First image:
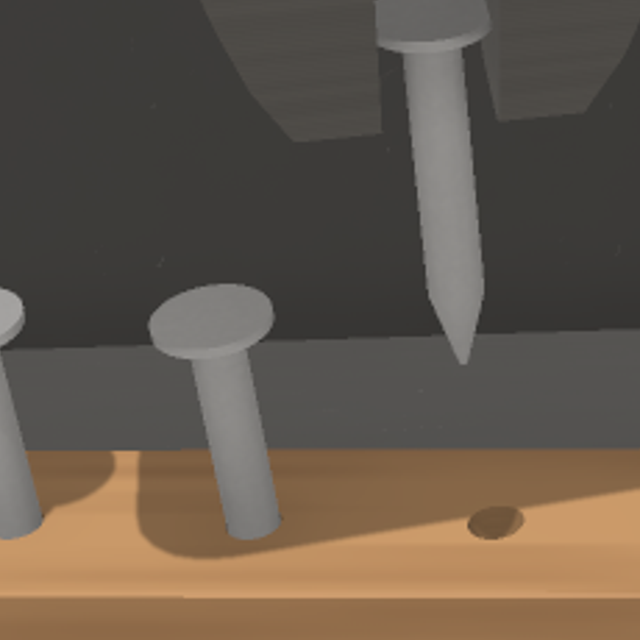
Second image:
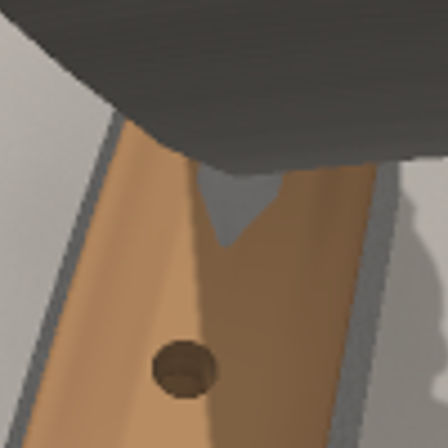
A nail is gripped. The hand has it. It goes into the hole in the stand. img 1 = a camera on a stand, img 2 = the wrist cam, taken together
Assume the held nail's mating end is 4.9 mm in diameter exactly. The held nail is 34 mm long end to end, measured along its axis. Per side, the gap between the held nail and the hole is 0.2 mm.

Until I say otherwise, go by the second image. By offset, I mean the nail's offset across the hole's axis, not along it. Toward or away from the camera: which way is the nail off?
Away from the camera

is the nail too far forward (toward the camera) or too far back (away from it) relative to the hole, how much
too far back, 1.0 mm

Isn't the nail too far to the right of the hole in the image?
Yes
